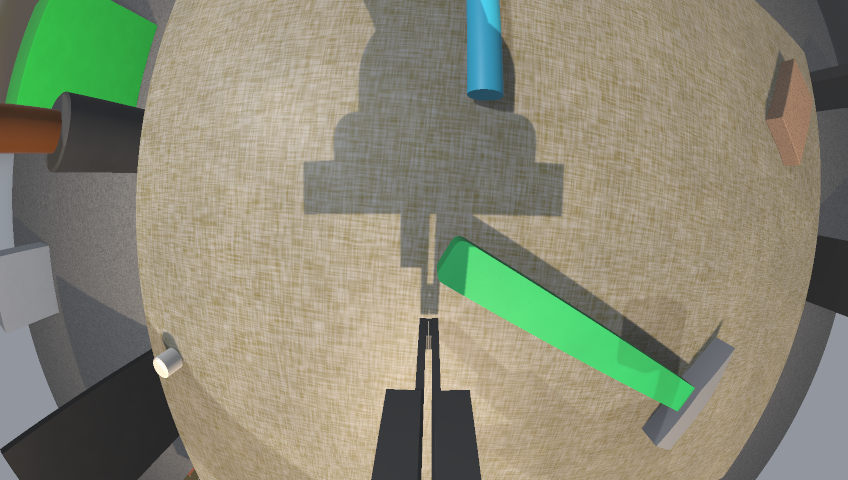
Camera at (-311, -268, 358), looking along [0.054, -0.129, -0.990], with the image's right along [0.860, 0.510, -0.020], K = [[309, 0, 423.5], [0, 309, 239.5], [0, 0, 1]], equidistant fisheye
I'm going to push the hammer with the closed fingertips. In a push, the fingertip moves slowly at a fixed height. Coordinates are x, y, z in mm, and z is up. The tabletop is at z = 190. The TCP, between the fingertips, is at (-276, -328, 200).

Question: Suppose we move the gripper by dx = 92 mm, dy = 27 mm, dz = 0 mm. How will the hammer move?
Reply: It slides along with almost no turn.
